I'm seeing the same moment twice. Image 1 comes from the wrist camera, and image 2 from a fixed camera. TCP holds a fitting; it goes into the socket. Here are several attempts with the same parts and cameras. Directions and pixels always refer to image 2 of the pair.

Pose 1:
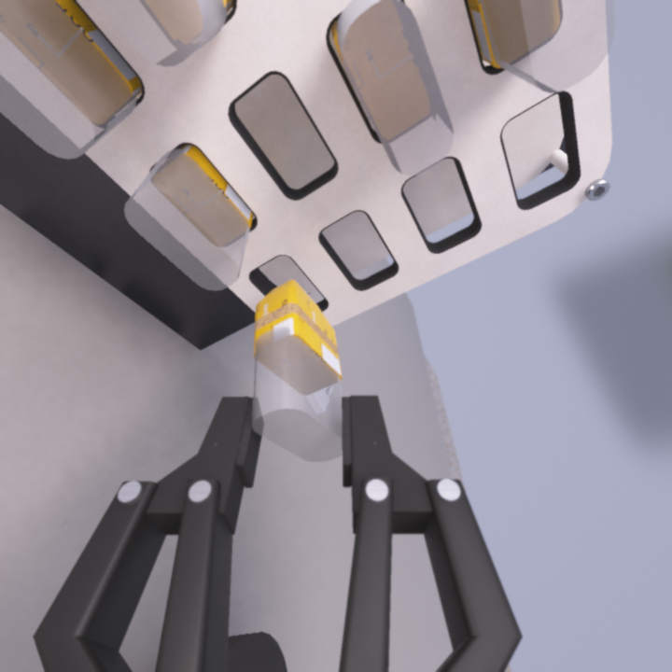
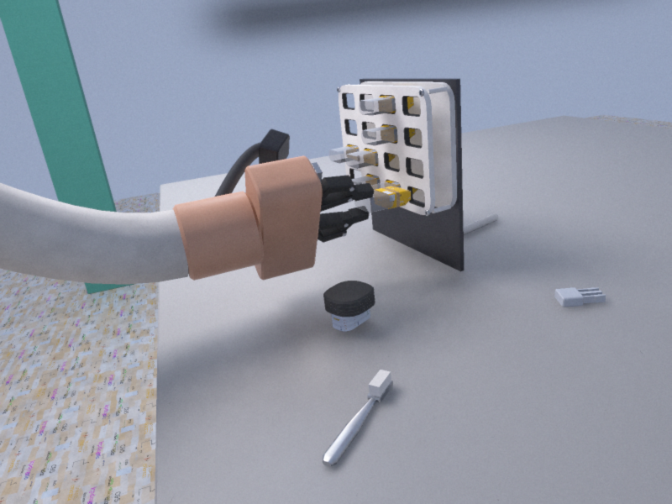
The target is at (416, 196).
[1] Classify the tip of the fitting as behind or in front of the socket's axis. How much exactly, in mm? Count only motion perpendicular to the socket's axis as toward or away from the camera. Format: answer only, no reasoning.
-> behind, 0.9 mm
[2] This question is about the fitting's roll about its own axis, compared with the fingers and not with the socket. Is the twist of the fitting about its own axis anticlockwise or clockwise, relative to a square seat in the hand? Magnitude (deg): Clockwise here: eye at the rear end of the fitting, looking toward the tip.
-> anticlockwise, 29°
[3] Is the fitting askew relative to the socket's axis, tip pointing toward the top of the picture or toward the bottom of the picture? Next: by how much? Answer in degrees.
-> down, 2°
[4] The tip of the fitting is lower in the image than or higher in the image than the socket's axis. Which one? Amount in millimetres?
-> higher, 5.9 mm
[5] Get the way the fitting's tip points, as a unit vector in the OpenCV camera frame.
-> [0.86, -0.23, 0.45]

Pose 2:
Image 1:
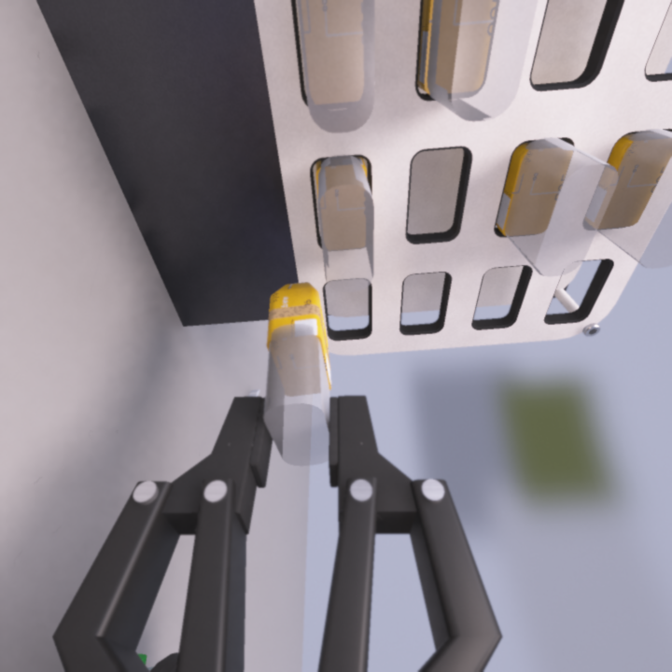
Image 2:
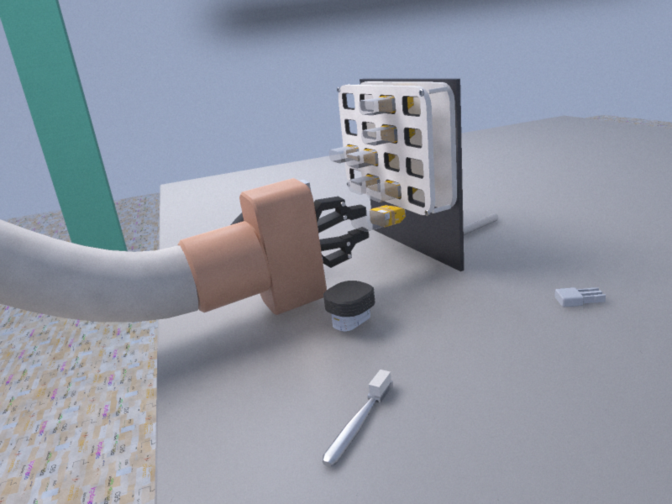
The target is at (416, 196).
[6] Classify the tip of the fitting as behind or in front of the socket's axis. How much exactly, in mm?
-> behind, 20.9 mm
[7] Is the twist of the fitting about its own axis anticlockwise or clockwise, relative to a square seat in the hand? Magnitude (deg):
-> anticlockwise, 5°
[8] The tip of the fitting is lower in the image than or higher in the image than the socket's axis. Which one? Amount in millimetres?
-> lower, 11.8 mm
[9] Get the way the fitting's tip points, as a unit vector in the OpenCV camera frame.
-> [0.85, -0.26, 0.46]
